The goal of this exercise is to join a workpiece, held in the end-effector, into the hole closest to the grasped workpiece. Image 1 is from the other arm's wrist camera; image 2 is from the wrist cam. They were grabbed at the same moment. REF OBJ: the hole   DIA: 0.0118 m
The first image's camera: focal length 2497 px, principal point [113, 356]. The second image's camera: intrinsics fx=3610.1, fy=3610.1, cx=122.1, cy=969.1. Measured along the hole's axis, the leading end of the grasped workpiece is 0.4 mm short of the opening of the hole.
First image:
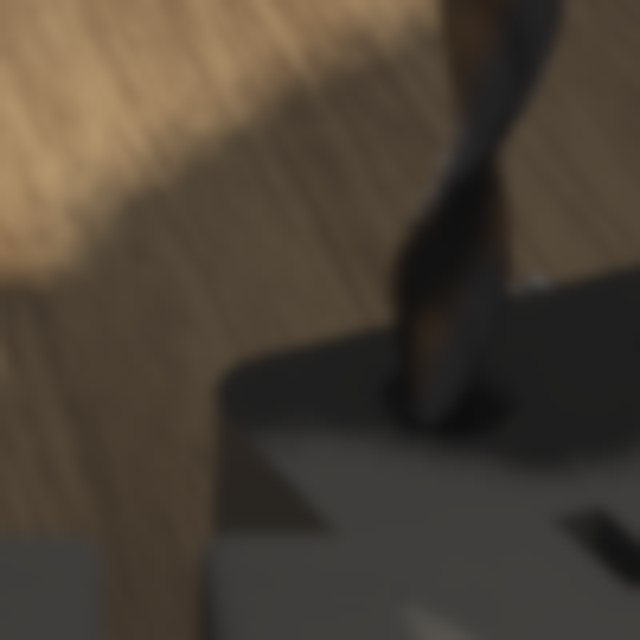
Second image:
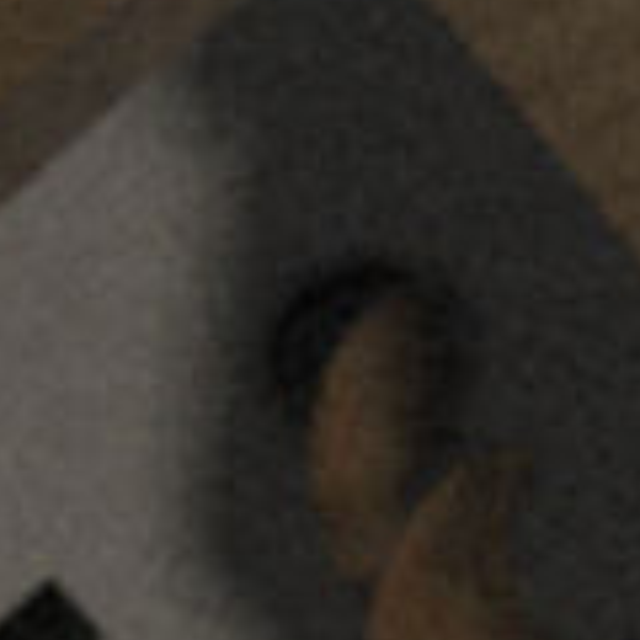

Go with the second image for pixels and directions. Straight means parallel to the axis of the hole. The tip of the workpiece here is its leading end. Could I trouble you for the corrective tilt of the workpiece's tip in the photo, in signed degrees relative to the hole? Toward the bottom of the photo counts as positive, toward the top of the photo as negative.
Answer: +6°
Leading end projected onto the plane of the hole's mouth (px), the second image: [368, 332]
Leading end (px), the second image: [369, 333]
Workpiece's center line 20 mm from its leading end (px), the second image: [408, 444]

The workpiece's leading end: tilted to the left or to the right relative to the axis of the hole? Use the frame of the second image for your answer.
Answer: Left

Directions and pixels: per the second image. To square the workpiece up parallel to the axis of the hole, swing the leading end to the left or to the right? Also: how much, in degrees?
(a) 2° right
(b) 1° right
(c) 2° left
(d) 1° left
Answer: a
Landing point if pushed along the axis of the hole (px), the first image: [426, 397]
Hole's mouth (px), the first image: [447, 400]

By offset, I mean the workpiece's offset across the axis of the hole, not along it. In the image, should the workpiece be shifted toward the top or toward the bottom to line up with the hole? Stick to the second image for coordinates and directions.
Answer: Toward the bottom

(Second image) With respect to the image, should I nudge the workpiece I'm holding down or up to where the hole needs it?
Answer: down
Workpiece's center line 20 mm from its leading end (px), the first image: [461, 210]
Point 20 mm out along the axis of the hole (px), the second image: [394, 442]
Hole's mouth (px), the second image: [367, 366]
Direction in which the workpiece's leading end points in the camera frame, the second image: [-0.04, -0.45, 0.89]
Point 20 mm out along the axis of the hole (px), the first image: [459, 216]
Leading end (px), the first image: [426, 394]
